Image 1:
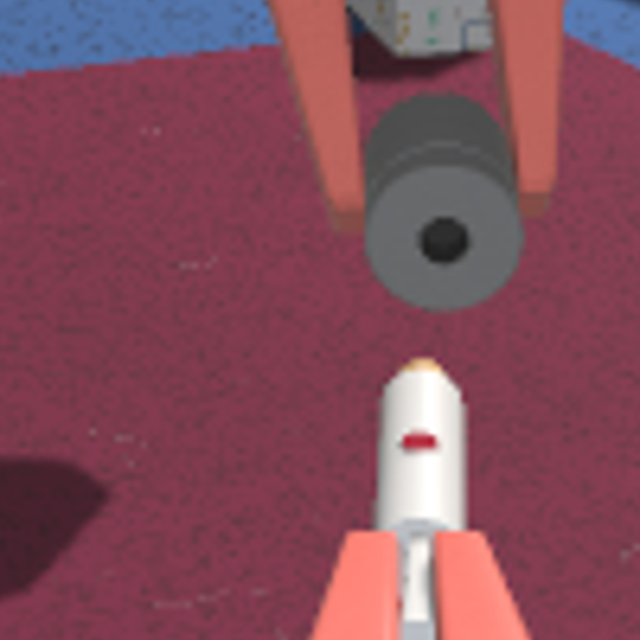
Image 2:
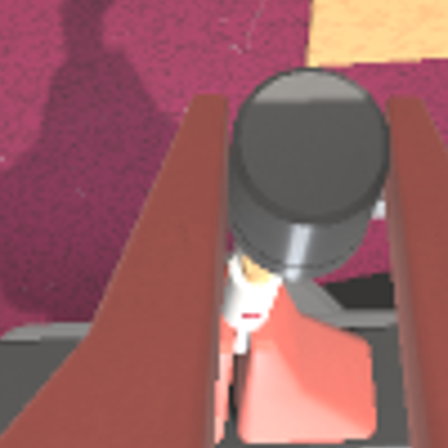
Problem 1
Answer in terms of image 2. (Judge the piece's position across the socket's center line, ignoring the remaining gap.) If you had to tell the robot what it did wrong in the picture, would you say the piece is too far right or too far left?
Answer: I'd say it's too far left.
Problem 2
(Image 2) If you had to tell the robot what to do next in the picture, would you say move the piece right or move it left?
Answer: I'd say move it right.
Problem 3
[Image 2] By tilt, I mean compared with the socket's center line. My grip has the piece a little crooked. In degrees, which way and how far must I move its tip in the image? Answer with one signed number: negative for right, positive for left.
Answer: 2°
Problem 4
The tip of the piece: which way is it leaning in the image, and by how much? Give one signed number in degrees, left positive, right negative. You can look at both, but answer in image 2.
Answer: -2°
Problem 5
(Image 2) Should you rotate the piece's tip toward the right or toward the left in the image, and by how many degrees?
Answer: Toward the left, 2°
